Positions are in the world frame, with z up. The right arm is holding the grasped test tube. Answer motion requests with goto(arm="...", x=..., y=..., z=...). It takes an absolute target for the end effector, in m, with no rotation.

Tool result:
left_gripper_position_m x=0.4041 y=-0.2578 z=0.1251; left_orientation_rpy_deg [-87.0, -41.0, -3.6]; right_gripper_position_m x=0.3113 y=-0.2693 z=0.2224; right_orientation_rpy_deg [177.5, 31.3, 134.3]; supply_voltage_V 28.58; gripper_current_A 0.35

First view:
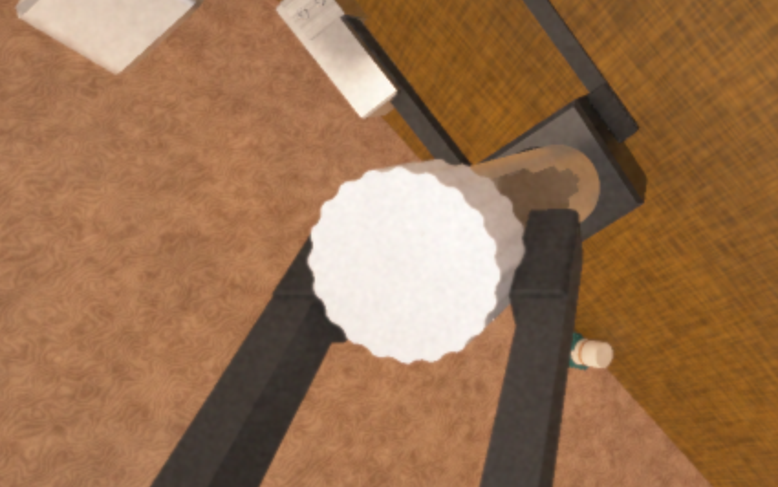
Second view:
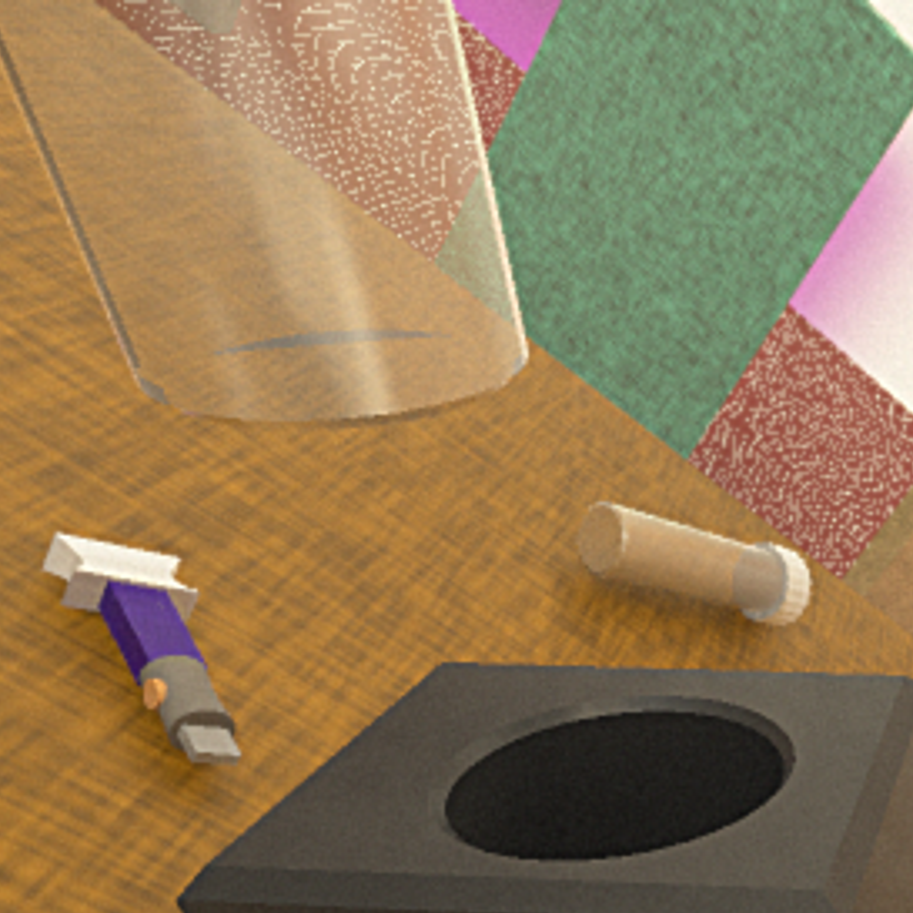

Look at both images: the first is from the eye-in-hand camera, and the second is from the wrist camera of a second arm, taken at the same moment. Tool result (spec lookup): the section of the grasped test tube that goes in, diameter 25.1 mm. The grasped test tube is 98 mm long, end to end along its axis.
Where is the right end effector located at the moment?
x=0.3113 y=-0.2693 z=0.2224
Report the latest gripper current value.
0.35 A
